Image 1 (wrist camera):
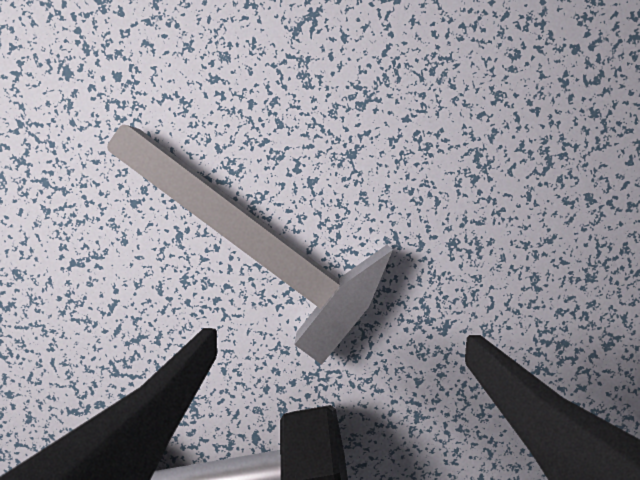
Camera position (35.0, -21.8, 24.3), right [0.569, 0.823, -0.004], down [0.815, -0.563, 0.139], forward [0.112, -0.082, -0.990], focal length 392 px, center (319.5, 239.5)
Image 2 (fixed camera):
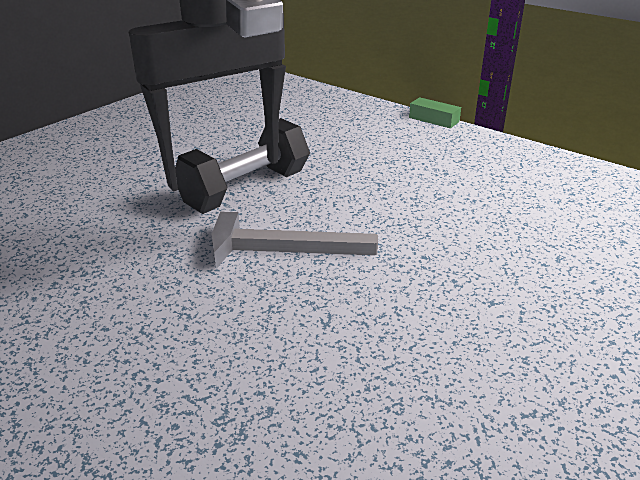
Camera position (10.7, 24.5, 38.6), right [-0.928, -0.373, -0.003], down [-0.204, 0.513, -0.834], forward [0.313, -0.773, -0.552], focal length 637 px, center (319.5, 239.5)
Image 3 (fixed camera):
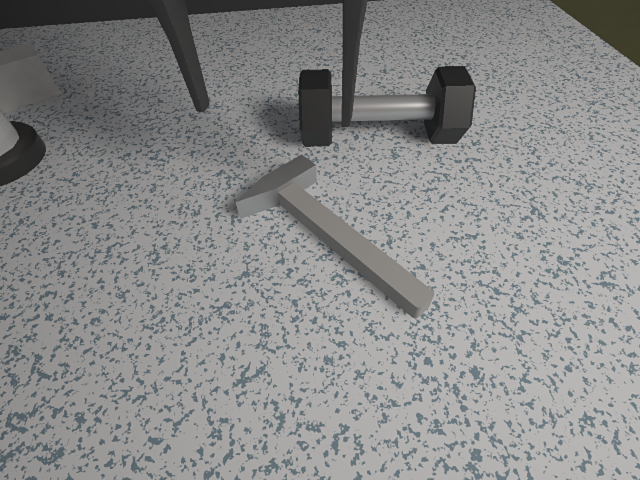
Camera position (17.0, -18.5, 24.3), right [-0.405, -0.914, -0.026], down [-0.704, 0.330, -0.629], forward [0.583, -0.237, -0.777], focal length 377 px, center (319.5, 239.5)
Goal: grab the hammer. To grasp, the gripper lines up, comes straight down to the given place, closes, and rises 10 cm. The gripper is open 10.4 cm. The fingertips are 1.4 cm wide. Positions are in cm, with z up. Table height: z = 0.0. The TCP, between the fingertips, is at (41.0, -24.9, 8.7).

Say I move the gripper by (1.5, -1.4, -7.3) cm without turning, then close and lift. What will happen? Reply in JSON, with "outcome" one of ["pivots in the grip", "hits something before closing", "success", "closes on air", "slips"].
{"outcome": "success"}
